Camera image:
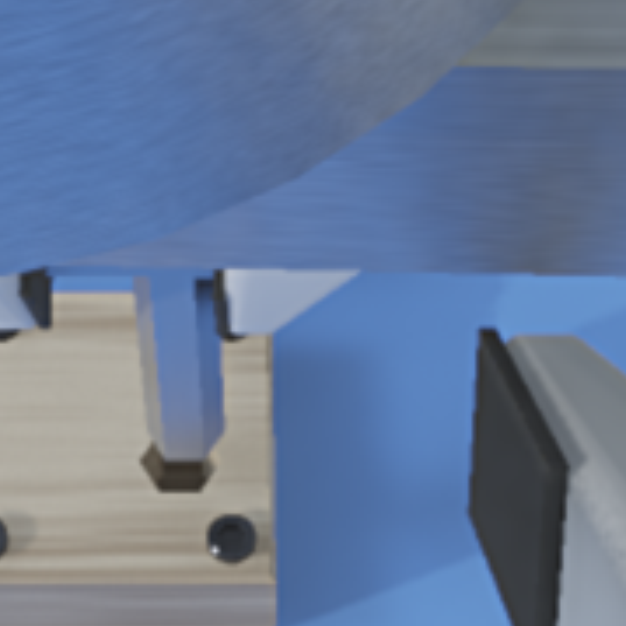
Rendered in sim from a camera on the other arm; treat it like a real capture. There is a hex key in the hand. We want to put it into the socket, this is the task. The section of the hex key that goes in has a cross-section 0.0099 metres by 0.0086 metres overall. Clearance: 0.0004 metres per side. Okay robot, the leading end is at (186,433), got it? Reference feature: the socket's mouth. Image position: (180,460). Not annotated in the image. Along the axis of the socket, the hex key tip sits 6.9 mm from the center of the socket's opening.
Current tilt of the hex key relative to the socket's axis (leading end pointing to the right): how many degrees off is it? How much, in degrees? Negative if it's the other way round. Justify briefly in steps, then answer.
Leading end at (186,433)
30 mm back along its center line: (175,286)
If it were straight, that would be at (179,302)
The difference has a component of 2.8 px to the left
At about 8.7 px/mm, that's 2.8 / 8.7 = 0.3 mm
Its upper end leans asin(0.3 / 30) = 1° that way, so its leading end points to the right
So: 1
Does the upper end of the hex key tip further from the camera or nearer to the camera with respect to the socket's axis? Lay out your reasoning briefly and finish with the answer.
Leading end at (186,433)
30 mm back along its center line: (175,286)
If it were straight, that would be at (179,302)
The difference has a component of 17.0 px further from the camera
At about 7.24 px/mm, that's 17.0 / 7.24 = 2.3 mm
Its upper end leans asin(2.3 / 30) = 4° that way, so its leading end points nearer to the camera
So: further
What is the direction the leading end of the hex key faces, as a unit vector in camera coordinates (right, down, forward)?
[0.06, 0.62, 0.78]
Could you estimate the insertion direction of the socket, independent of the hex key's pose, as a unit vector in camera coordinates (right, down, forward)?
[0.05, 0.56, 0.83]
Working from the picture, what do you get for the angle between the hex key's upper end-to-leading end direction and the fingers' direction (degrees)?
28°
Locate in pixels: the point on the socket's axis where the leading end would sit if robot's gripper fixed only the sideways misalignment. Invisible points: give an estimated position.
(178,434)
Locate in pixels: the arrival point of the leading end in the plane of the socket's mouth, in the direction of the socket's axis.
(187,460)
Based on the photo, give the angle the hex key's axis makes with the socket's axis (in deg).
5°
